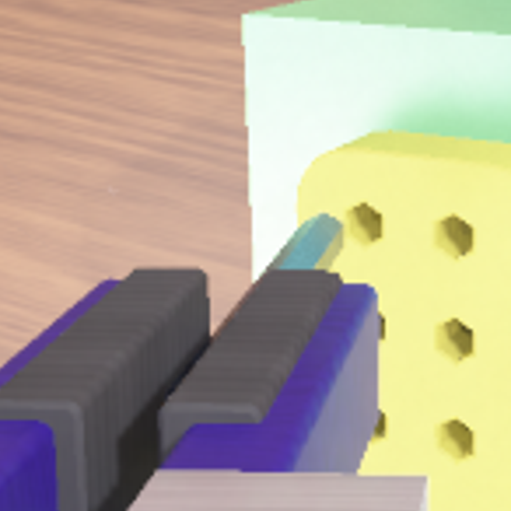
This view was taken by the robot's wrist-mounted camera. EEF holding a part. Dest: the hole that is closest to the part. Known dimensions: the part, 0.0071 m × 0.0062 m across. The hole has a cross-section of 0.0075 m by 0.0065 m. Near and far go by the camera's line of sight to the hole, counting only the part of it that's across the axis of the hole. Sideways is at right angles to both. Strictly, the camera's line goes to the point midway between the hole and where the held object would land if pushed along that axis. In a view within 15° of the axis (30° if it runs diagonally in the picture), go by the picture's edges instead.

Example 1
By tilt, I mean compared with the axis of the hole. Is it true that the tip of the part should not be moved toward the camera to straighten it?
No
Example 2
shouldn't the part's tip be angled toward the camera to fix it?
yes
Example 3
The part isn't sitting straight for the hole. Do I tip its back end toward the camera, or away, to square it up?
Away
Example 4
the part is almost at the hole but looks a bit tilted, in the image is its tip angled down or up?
its tip is angled up.
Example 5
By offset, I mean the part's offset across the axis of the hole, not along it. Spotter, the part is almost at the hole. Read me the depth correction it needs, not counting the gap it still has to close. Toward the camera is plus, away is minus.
-4.5 mm
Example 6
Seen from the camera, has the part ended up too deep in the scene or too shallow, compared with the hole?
Too shallow
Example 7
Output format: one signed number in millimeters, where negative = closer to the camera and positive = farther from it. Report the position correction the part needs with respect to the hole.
4.5
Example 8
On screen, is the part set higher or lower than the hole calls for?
higher
